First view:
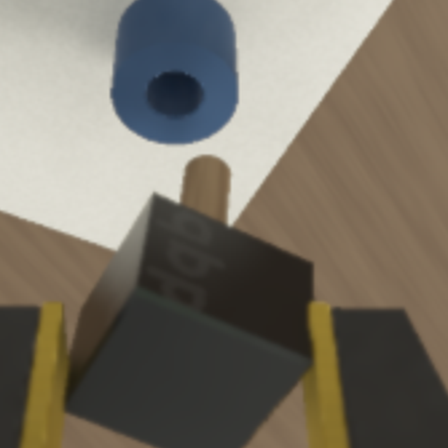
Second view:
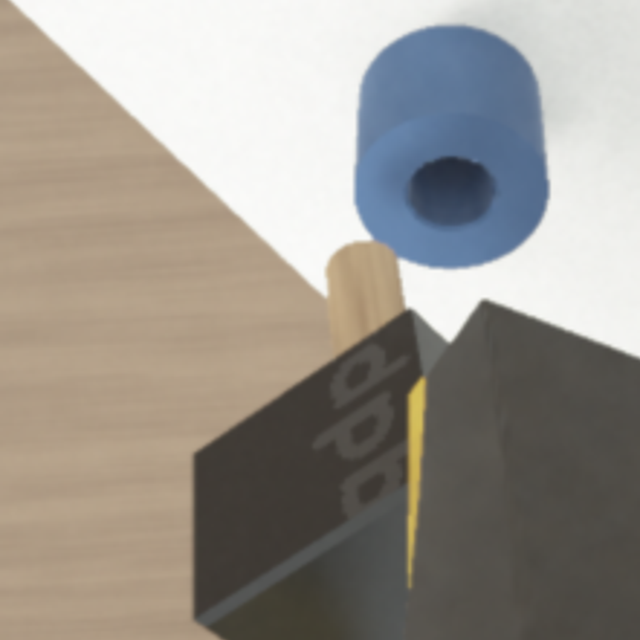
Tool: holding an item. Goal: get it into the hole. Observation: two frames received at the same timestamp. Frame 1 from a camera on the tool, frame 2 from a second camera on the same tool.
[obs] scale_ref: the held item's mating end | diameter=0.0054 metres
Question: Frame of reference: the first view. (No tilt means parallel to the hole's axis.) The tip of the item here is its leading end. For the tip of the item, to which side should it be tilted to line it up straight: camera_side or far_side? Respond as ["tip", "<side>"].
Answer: ["tip", "camera_side"]
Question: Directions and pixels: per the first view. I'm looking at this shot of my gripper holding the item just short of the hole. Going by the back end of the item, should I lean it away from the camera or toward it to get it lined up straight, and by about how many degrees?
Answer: Away from the camera, 5°
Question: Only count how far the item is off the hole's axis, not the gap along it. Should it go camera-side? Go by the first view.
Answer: Yes.
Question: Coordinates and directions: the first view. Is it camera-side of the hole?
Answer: No.
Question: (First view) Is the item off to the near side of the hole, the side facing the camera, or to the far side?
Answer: far
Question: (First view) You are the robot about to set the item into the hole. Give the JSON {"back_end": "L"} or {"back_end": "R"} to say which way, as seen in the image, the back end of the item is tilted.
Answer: {"back_end": "L"}
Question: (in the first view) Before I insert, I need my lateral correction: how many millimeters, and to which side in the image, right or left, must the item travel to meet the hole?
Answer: 4 mm, left
